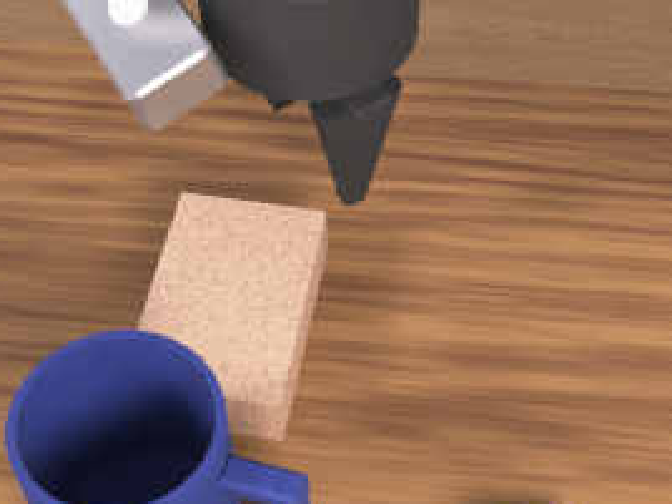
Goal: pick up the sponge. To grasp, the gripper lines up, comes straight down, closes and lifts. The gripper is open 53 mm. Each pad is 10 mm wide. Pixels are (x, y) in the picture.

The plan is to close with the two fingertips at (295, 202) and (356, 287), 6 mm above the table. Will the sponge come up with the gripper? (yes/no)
no
